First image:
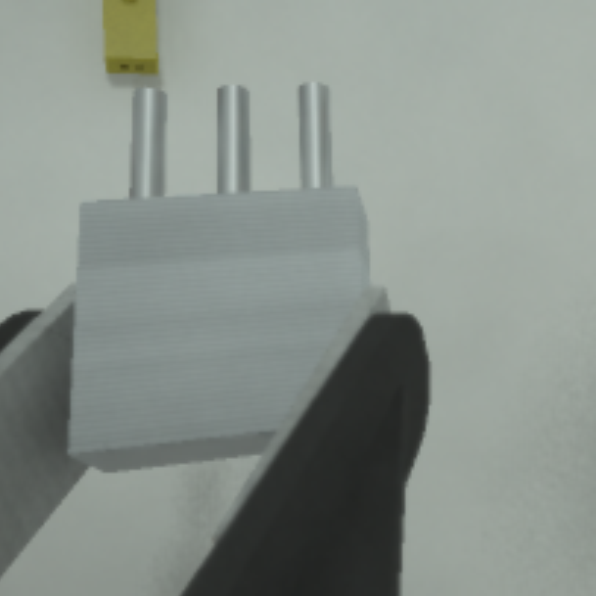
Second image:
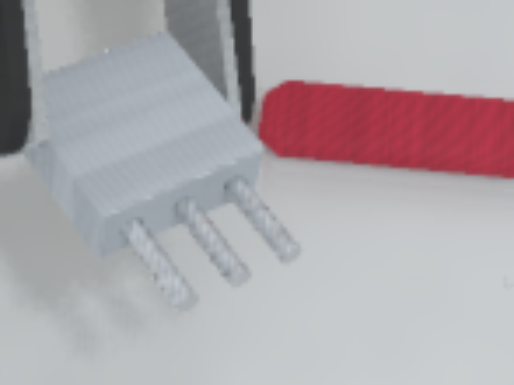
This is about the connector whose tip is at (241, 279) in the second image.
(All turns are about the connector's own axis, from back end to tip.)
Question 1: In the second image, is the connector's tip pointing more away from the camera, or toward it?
toward
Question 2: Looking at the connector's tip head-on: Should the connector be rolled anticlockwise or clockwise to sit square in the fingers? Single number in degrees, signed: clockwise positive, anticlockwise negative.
13
